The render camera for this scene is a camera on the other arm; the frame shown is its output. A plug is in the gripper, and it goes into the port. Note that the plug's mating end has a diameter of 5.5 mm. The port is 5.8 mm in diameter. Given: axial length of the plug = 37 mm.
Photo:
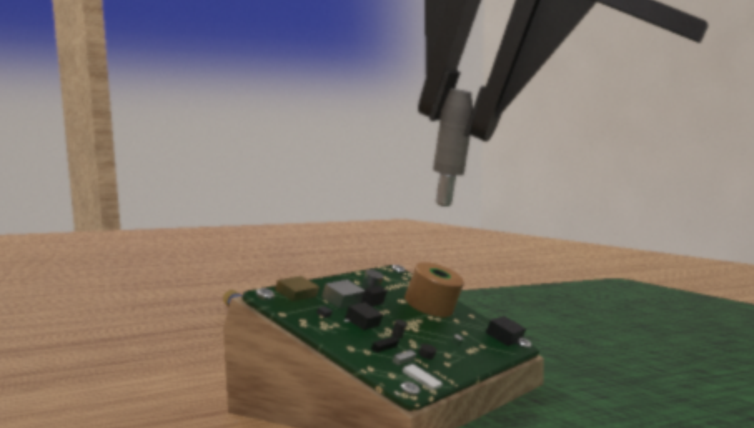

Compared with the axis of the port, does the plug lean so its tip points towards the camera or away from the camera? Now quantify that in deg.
2 deg towards
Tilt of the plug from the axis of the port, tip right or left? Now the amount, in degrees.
10 deg right
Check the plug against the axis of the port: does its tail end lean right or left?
Left
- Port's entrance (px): (440, 273)
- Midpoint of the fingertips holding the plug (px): (453, 127)
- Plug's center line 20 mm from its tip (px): (452, 144)
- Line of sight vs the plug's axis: 78 deg
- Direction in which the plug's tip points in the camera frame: [-0.17, 0.92, 0.36]
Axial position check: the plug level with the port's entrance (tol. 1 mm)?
No
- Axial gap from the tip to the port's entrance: 22.2 mm
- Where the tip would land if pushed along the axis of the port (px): (421, 265)
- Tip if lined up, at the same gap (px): (462, 213)
